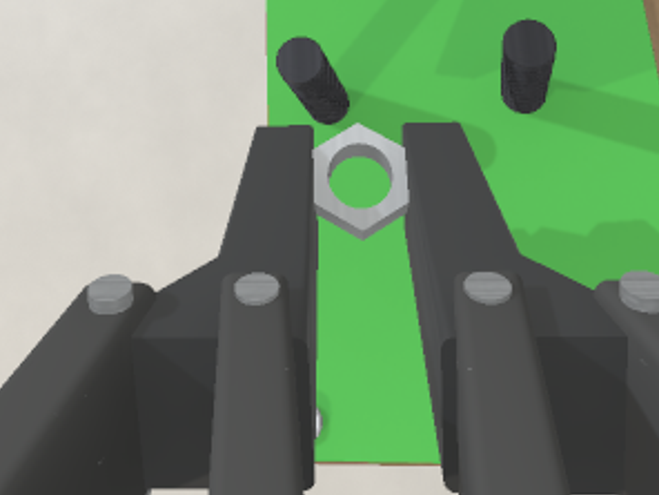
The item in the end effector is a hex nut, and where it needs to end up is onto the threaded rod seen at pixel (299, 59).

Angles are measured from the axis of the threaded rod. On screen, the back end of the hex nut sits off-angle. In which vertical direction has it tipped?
Up
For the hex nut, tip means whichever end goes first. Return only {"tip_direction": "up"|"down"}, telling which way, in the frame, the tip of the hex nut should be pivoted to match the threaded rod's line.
{"tip_direction": "up"}
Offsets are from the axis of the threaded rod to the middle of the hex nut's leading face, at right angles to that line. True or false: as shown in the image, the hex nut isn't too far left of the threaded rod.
True
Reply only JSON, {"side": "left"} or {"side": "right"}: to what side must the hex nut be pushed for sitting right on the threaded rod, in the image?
{"side": "left"}
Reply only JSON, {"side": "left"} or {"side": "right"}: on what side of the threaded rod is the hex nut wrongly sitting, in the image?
{"side": "right"}
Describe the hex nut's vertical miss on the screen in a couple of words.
Too far down
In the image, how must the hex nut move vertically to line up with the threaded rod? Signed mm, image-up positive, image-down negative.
+20 mm
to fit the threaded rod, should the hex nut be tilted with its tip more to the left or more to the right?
right
